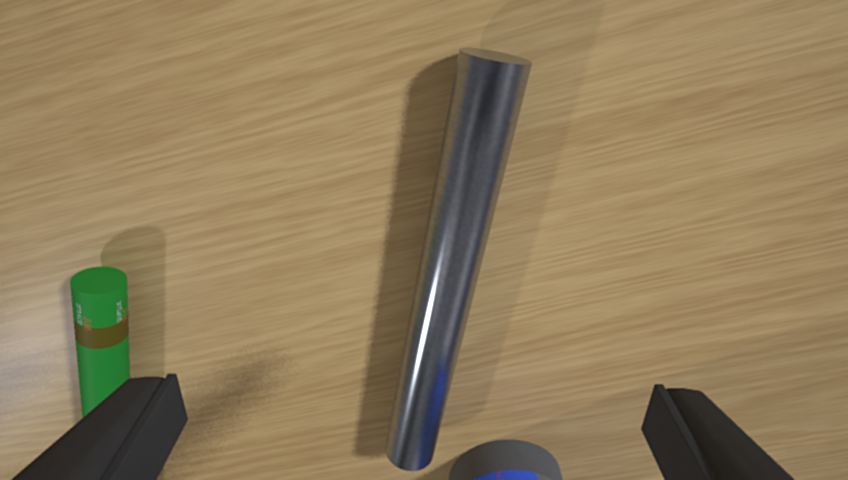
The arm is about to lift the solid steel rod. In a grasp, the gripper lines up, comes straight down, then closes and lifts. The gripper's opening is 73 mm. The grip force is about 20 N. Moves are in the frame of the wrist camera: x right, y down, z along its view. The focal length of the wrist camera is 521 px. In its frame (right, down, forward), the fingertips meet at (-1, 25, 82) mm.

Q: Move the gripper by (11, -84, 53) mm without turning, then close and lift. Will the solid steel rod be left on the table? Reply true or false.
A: true
